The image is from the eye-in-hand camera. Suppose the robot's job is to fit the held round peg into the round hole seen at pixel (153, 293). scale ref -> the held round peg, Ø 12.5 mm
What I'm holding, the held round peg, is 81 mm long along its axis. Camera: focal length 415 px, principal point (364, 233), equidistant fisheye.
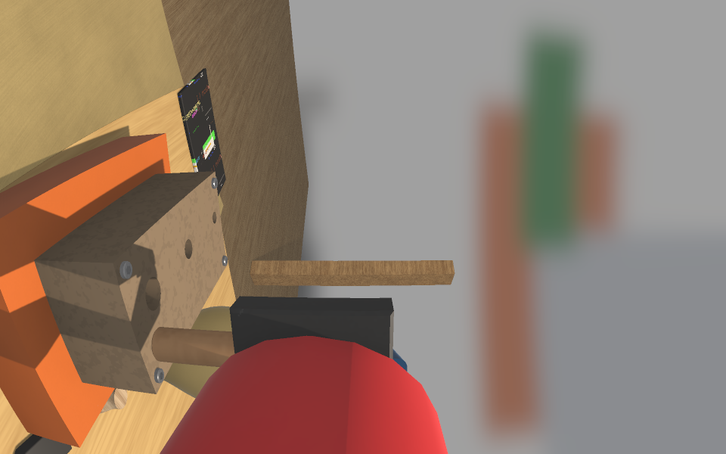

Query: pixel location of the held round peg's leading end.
(158, 343)
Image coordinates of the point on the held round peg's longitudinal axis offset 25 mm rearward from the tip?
(222, 349)
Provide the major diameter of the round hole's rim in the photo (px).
34 px
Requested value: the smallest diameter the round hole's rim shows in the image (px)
15 px
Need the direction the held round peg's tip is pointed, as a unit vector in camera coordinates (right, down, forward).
[-1.00, 0.00, 0.00]
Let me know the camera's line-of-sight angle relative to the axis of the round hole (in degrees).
62°
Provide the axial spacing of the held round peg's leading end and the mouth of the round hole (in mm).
10.0 mm
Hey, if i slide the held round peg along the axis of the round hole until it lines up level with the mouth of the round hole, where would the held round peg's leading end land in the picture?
(135, 341)
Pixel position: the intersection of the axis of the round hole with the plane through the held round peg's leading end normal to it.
(175, 294)
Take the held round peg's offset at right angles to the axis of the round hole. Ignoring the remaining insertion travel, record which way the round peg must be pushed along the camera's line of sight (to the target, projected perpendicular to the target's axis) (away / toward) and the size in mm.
Away, 13.1 mm
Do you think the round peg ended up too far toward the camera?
Yes
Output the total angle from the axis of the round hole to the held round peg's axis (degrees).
1°
